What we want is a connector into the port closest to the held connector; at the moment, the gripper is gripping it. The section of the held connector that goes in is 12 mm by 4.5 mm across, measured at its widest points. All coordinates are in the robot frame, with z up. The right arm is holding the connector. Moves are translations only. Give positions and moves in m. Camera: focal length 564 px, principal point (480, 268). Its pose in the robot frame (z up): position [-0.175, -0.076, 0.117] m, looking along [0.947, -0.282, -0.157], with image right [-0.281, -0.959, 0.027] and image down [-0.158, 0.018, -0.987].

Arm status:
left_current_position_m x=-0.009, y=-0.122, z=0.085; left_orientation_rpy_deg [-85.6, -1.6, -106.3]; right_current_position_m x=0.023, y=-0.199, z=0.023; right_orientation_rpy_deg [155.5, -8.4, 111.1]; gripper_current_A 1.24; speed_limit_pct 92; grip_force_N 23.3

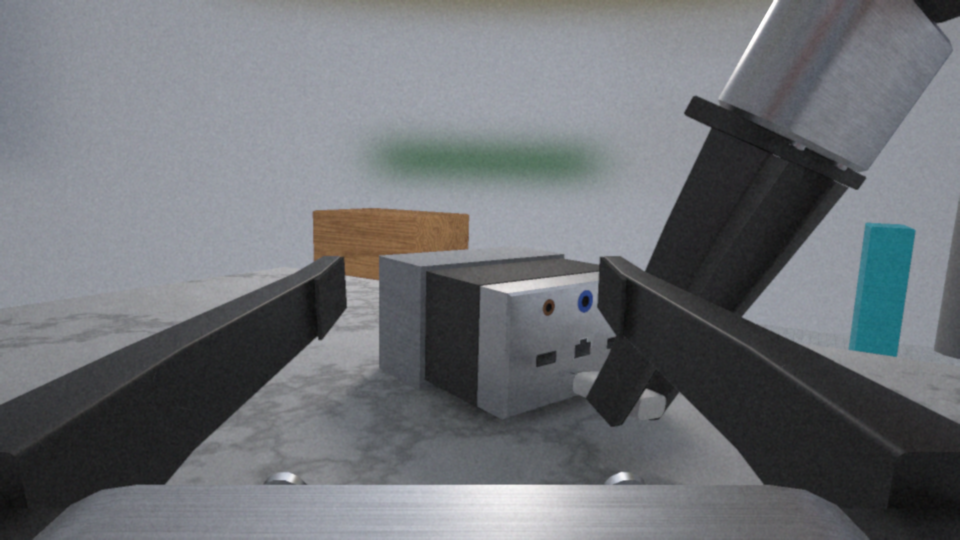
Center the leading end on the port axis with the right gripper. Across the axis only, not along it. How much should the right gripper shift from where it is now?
x=0.000, y=0.000, z=0.004
